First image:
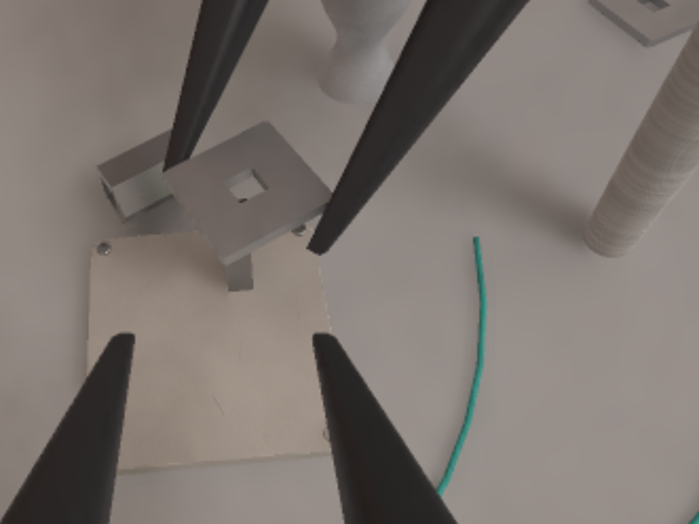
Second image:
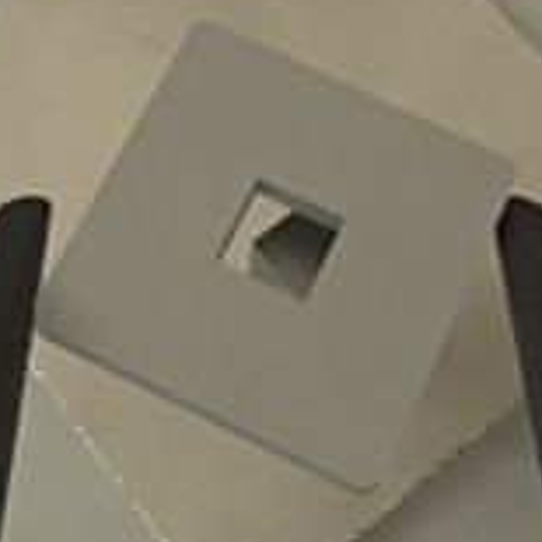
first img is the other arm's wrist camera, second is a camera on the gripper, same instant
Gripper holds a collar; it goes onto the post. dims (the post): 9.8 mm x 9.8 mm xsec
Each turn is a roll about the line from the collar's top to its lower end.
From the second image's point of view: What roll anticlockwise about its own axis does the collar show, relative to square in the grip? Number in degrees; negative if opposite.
-26
